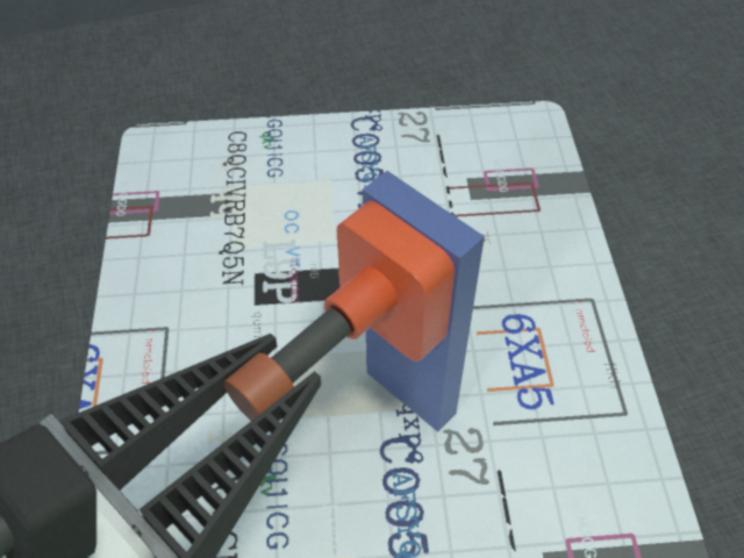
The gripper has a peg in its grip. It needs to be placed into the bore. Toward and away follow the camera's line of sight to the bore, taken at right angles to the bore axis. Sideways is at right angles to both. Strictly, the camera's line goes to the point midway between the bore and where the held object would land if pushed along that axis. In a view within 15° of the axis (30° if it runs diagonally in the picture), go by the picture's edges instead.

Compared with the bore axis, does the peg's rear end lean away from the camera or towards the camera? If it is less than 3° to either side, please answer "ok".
ok
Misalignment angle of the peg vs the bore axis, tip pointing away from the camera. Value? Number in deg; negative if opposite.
-0.3
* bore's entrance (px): (340, 320)
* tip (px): (338, 321)
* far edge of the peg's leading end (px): (334, 325)
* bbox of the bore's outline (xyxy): [328, 306, 352, 333]
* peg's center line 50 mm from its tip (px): (256, 392)
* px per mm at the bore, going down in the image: 2.2
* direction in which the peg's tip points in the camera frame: [0.69, -0.59, 0.42]
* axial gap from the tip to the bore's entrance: 0.001 m
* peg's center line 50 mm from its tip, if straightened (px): (256, 391)
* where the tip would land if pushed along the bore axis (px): (340, 320)
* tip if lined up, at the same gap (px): (338, 321)
